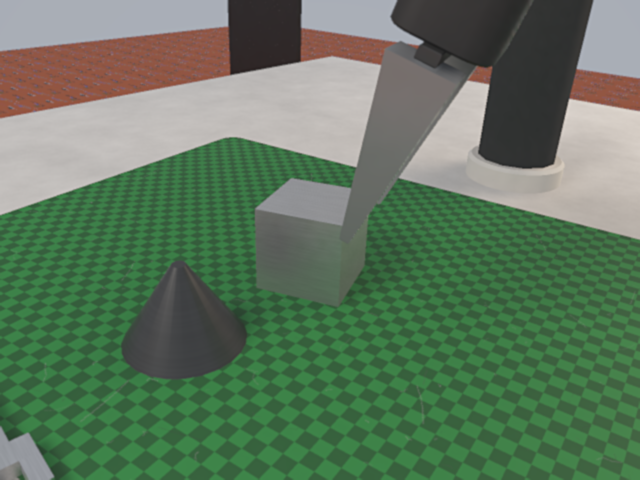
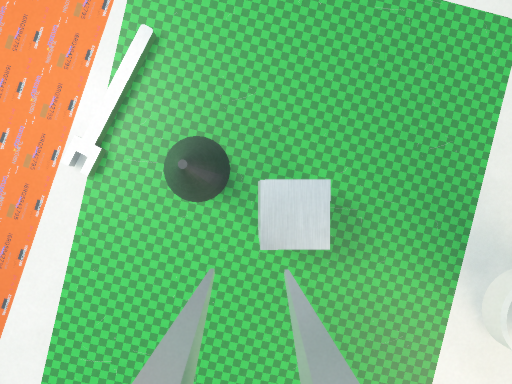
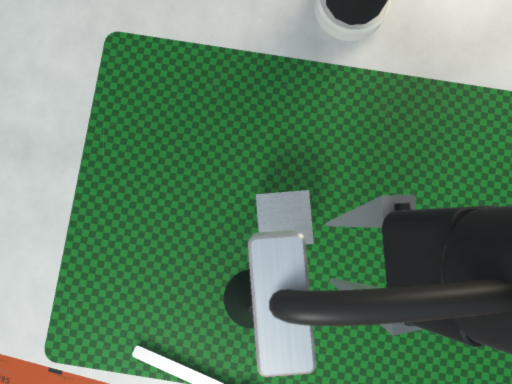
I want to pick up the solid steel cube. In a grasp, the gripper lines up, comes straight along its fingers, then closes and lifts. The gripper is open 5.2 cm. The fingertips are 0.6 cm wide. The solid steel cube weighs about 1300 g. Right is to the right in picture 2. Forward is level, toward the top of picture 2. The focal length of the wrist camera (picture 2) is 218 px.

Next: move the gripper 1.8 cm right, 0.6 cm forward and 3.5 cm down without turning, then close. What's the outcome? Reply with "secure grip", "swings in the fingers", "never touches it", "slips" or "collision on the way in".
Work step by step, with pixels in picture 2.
Open fingertips: [241, 249] and [298, 250]
Their height above the table: 3.1 cm
Way in: clear.
Between the pads: nothing. They close 0.5 cm to the side of it.
Answer: never touches it

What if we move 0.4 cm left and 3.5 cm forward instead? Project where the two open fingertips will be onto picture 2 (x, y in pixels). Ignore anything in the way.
[208, 223] and [278, 225]

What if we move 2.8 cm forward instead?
[214, 233] and [284, 234]

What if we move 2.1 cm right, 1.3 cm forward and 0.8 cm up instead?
[242, 256] and [315, 257]

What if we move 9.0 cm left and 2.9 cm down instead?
[116, 258] and [177, 259]

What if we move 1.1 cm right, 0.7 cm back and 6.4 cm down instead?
[236, 253] and [285, 254]

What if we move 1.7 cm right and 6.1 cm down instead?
[241, 248] and [291, 248]

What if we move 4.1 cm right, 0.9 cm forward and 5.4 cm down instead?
[264, 241] and [316, 241]
